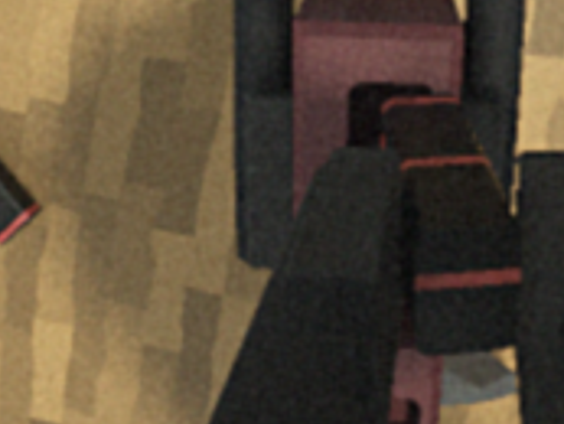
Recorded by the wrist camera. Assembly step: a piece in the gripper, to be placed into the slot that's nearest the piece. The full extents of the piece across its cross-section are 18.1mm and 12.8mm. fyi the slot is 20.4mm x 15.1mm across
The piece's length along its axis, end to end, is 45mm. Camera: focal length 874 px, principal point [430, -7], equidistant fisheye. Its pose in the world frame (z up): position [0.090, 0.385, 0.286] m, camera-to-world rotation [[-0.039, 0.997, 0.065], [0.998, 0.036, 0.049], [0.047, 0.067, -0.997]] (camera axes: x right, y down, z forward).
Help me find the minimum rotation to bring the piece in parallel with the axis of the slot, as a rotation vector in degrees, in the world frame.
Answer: [5, -1, -1]
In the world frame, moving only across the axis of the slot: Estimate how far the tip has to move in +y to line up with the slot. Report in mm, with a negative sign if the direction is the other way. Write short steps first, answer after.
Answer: Move right ≈ -4.9 mm, along [-0.08, 1.00, 0.01]
Move away from the camera ≈ -0.4 mm, along [0.99, 0.08, -0.14]
y: -4.9 × 1.0 + -0.4 × 0.08 = -4.9 mm
Answer: -4.9
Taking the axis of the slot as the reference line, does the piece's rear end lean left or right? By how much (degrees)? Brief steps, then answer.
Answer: Tip at [421, 147]
30 mm back along its center line: [449, 233]
If it were straight, that would be at [428, 229]
The difference has a component of 20.6 px right
At about 7.47 px/mm, that's 20.6 / 7.47 = 2.8 mm
Its rear end leans asin(2.8 / 30) = 5° that way, so its tip points left
Answer: Right, 5°
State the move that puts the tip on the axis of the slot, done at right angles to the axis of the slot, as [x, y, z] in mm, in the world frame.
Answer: [0.0, -5.0, 0.0]
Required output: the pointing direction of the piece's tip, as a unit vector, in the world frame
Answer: [-0.16, -0.10, -0.98]
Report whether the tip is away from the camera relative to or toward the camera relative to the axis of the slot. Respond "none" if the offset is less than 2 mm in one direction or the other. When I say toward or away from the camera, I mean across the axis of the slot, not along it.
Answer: none
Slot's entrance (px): [391, 139]
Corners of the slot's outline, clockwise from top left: [347, 80], [438, 83], [433, 195], [345, 193]
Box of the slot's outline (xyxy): [345, 80, 438, 195]
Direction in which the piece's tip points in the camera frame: [-0.14, -0.23, 0.96]
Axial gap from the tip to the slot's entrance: 2.9 mm
